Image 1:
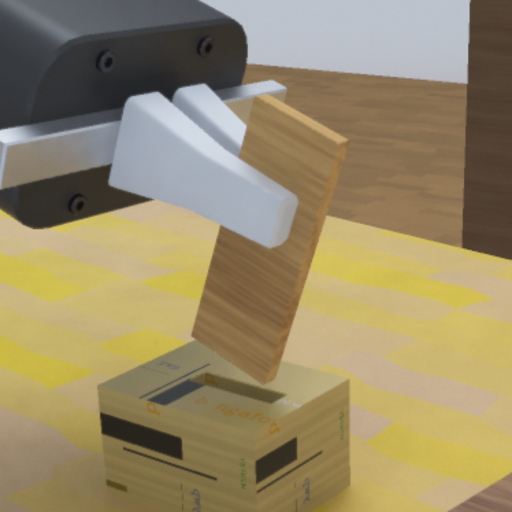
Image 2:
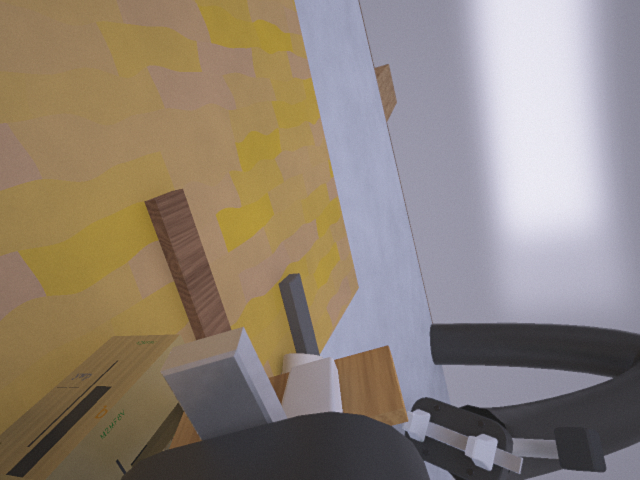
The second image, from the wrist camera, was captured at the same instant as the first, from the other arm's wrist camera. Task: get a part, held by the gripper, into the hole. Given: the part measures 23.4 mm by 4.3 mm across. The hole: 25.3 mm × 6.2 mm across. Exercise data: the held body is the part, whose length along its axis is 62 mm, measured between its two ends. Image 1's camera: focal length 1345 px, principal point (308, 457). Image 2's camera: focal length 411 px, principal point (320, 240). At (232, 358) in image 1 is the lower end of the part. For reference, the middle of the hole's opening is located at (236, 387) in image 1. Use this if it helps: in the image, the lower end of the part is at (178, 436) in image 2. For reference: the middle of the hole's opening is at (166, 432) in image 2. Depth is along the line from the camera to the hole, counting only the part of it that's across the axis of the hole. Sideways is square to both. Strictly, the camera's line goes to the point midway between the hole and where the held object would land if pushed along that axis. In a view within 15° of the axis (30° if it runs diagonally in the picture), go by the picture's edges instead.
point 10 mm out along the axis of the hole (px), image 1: (235, 348)
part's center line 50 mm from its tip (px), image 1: (287, 168)
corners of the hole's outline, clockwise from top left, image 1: (188, 379), (205, 371), (286, 394), (270, 403)
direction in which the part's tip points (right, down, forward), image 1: [-0.27, 0.79, 0.55]
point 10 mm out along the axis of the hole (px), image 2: (194, 434)
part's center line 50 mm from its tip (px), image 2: (353, 391)
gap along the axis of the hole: 6.6 mm
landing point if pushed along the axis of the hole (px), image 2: (160, 435)
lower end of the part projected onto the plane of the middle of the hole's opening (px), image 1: (233, 383)

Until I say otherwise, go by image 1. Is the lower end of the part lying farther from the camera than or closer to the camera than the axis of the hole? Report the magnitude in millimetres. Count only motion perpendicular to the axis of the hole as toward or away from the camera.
farther, 2.2 mm

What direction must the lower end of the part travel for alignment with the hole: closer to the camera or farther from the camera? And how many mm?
closer, 2.2 mm

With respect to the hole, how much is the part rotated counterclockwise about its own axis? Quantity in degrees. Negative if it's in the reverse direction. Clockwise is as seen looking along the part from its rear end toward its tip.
0

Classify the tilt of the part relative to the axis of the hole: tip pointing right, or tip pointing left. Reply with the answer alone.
left

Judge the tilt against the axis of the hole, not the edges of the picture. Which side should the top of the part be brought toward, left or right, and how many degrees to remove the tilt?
Left, 16°

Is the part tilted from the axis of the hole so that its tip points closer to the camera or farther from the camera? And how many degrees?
farther, 10°

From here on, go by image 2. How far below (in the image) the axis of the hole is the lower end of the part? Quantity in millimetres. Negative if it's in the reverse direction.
0.9

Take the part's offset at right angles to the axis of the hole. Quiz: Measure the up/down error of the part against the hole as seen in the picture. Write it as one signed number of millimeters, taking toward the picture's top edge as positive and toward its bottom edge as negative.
-0.9 mm

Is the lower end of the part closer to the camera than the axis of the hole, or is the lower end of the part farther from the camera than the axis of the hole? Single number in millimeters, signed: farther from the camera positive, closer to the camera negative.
-2.1

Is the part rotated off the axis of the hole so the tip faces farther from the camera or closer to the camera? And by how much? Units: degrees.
closer, 9°

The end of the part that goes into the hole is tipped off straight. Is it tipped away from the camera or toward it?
toward
